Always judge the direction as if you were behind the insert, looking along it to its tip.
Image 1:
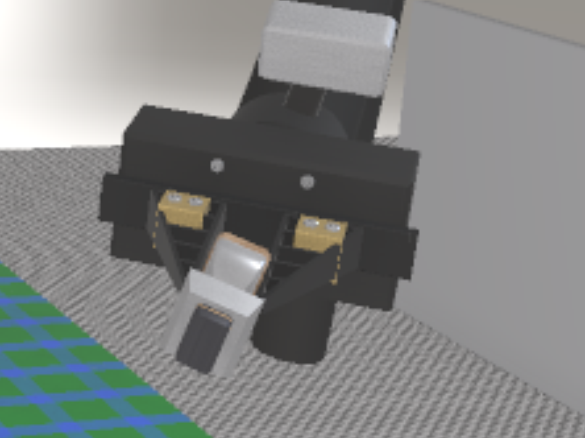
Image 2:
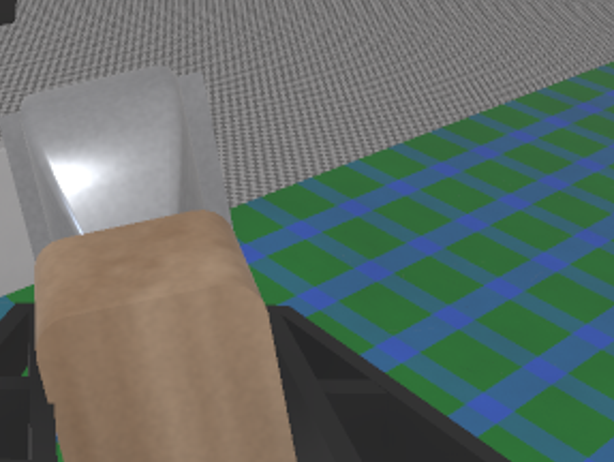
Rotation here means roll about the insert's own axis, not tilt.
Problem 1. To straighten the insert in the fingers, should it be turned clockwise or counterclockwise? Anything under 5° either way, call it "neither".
Clockwise
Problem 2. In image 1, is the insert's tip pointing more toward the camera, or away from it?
Toward
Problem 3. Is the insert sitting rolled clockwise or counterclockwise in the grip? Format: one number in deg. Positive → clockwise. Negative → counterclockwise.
-14
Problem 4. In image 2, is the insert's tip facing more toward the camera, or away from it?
Away
